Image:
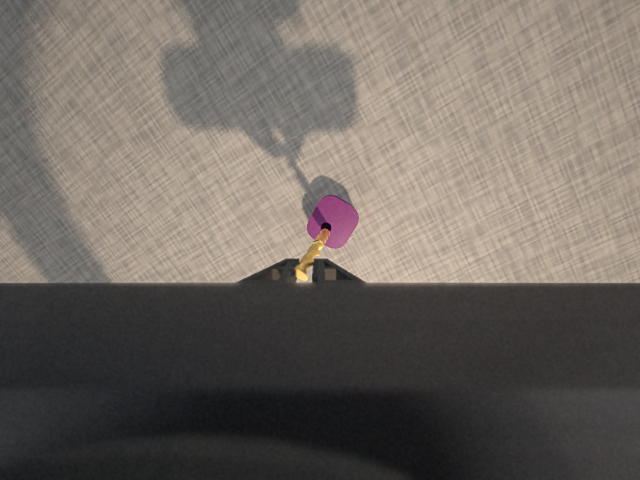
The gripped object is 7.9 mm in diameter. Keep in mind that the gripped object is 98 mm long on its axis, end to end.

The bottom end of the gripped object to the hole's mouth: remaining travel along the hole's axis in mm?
Hard to tell from nearly end-on: about 0 to 19 mm. A side view would settle it.
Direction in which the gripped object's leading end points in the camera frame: [0.14, -0.22, 0.97]
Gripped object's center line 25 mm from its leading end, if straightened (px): x=323, y=239
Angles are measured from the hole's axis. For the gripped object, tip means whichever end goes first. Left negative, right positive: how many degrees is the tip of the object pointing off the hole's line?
4°
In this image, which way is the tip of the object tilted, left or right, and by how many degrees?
Right, 4 degrees
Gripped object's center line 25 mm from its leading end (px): x=321, y=239
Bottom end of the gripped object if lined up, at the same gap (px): x=325, y=230
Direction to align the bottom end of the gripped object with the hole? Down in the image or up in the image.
Up
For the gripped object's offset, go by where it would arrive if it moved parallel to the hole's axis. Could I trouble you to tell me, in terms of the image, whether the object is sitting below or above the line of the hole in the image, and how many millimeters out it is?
Below, 2.3 mm
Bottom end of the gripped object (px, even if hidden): x=325, y=233
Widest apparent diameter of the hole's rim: 10 px
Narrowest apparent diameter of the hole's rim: 10 px
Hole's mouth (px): x=325, y=227
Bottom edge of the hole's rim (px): x=325, y=232
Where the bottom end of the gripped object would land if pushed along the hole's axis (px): x=325, y=230
